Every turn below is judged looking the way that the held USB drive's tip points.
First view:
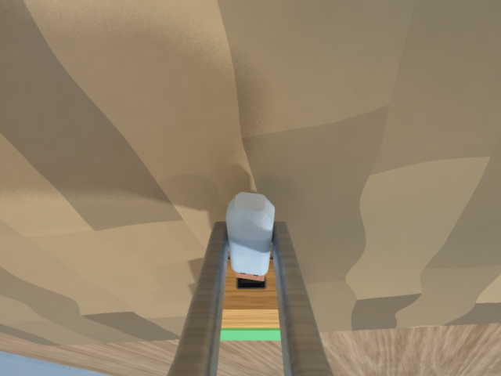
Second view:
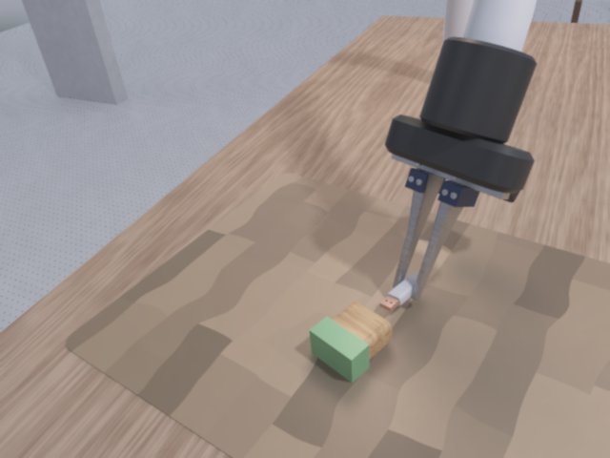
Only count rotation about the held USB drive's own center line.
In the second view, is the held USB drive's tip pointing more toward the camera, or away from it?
Toward
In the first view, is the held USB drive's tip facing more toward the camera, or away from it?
Away
